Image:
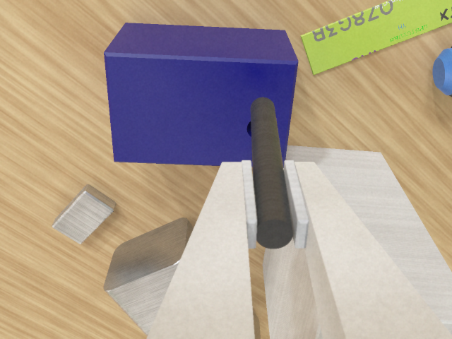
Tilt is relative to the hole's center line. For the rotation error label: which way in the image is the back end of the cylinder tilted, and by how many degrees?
Left, 2.0°

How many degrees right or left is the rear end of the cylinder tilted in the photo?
2.0° left.

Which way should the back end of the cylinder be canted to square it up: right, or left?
It should be canted right.

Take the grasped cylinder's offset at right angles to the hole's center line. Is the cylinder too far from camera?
No

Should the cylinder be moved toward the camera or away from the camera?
away from the camera

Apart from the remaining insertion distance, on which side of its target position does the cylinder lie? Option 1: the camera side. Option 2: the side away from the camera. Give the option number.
1

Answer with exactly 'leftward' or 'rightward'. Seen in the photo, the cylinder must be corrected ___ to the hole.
leftward

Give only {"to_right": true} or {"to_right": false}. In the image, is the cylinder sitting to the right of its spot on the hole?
{"to_right": true}
